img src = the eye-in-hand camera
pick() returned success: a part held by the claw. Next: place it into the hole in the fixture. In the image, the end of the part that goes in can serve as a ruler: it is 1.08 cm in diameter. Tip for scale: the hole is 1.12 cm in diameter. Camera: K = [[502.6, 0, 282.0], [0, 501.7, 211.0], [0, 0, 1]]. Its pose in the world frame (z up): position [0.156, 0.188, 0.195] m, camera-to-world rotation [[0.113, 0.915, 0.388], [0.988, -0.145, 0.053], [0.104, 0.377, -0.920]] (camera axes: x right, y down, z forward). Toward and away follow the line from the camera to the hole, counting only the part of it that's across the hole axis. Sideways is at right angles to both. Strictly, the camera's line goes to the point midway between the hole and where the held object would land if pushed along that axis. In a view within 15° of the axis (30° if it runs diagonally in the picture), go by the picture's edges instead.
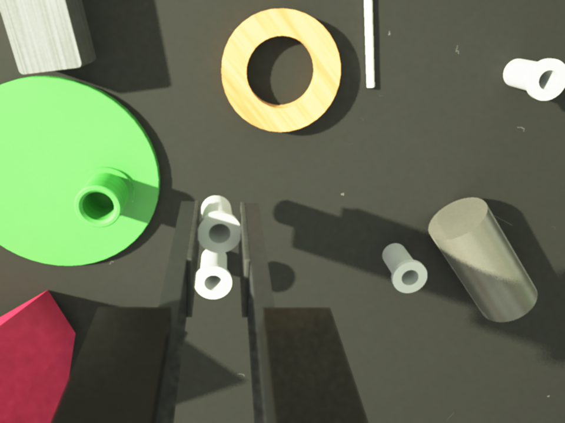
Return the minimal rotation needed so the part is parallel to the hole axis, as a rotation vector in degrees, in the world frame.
[4, -1, 0]
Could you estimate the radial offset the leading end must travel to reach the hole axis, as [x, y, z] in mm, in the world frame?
[-7.1, -41.8, 0.0]
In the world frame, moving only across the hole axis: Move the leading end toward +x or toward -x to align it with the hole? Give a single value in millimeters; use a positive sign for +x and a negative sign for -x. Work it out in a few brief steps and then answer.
Move to the right ≈ -40.1 mm, along [0.48, 0.88, 0.00]
Move further from the camera ≈ 13.7 mm, along [0.88, -0.48, 0.00]
x: -40.1 × 0.48 + 13.7 × 0.88 = -7.2 mm
Final answer: -7.2
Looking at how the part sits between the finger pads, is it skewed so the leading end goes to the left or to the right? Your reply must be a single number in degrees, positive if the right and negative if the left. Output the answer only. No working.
-4
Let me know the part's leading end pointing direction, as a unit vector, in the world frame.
[-0.02, -0.07, -1.00]
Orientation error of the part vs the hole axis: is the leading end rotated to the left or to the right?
left
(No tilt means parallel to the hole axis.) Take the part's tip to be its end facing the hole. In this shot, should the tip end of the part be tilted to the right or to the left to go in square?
It should be tilted to the right.
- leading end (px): (216, 209)
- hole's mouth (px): (97, 207)
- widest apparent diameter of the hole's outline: 33 px
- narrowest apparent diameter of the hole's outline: 28 px
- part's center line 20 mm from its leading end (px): (219, 231)
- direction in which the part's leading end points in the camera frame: [-0.17, -0.39, 0.91]
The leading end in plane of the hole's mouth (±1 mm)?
yes
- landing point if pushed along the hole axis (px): (216, 208)
